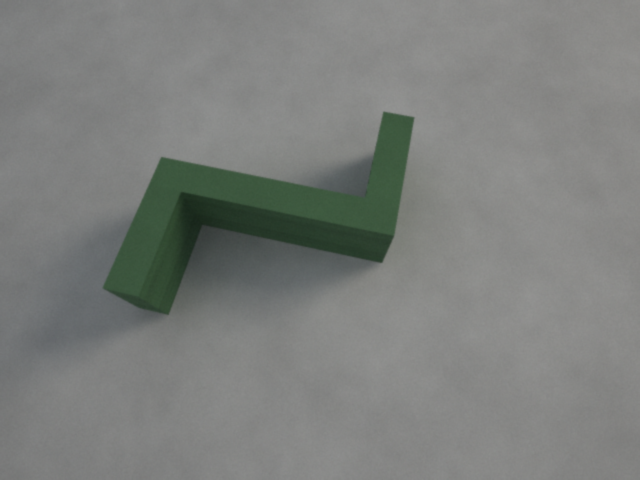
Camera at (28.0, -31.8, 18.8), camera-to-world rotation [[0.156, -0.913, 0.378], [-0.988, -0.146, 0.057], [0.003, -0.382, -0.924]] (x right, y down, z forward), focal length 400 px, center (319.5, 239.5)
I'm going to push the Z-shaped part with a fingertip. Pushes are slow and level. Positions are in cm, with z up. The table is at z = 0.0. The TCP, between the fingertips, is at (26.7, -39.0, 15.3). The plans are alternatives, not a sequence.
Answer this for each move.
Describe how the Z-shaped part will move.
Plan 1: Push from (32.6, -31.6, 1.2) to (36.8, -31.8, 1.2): It slides, and turns counterclockwise by about 20° (seen from above).
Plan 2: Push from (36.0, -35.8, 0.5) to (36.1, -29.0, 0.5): It slides along with almost no turn.
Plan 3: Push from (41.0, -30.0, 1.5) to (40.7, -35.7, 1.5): It slides, and turns clockwise by about 20° (seen from above).
